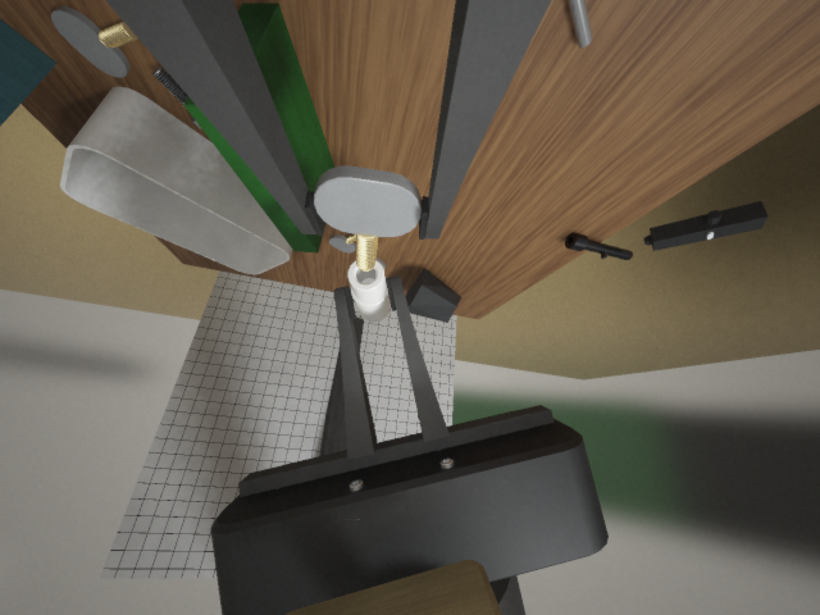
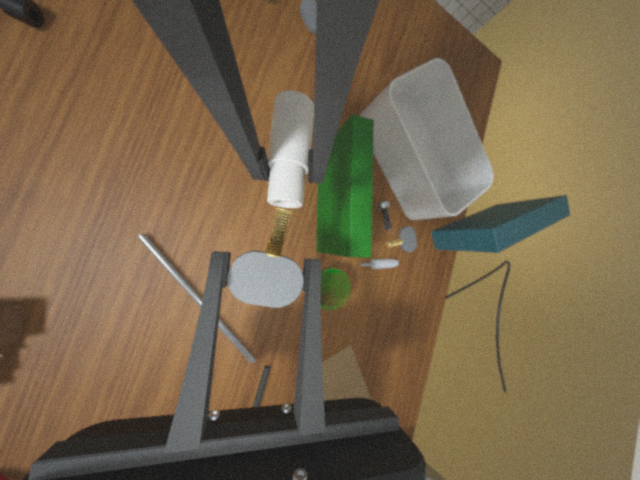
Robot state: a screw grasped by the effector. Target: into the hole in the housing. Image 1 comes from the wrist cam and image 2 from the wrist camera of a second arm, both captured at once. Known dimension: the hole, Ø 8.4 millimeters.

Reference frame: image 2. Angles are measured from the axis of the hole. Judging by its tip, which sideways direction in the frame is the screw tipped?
Right
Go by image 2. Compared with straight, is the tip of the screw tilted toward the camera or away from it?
The tip is tilted 8° toward the camera.
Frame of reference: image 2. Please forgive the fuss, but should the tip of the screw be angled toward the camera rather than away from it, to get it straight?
No
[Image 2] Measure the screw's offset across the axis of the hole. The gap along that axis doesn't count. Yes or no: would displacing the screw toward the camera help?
Yes
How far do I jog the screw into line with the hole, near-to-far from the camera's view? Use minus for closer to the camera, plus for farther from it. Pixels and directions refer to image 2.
-4 mm
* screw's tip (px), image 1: [365, 263]
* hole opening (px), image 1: [365, 273]
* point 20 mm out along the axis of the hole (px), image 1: [359, 249]
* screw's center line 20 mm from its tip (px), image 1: [367, 231]
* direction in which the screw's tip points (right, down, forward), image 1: [-0.17, 0.43, 0.89]
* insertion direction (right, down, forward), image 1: [-0.04, 0.30, 0.95]
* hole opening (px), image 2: [285, 203]
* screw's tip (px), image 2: [284, 209]
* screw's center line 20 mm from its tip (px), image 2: [273, 253]
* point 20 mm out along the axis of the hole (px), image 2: [280, 250]
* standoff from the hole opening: 2 mm
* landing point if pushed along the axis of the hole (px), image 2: [284, 205]
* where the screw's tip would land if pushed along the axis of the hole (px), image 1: [366, 265]
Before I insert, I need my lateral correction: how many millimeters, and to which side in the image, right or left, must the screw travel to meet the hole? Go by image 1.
1 mm, left
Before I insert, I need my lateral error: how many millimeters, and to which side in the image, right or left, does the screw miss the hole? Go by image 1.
1 mm, right
